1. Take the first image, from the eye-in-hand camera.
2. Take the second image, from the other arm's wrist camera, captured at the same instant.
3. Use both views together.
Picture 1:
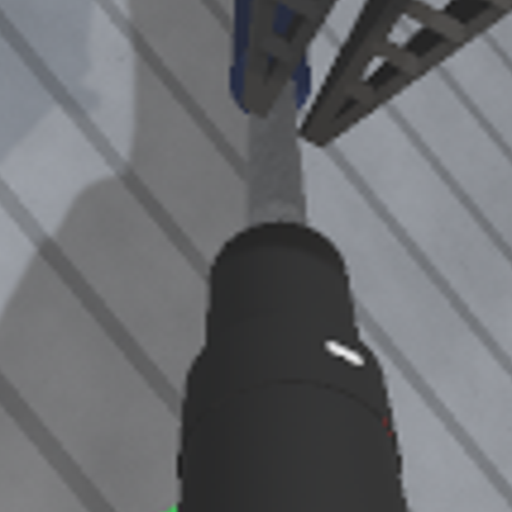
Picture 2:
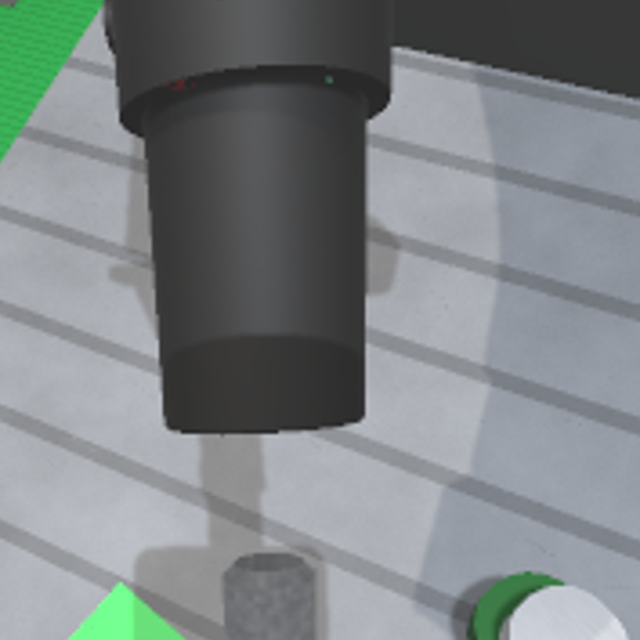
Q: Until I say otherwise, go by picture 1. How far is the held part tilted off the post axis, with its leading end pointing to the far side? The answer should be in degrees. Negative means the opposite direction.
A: 0
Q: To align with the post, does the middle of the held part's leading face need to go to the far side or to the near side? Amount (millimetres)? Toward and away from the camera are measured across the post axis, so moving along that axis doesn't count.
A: Near side, 0.3 mm
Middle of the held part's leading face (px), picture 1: (278, 281)
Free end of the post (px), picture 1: (277, 233)
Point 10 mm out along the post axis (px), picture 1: (278, 268)
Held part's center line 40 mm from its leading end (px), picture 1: (290, 495)
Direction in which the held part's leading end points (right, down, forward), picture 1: [0.00, -0.46, 0.89]
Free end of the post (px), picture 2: (268, 561)
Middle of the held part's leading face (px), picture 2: (264, 422)
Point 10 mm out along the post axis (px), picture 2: (265, 456)
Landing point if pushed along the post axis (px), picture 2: (267, 560)
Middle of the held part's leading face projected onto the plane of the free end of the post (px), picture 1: (276, 235)
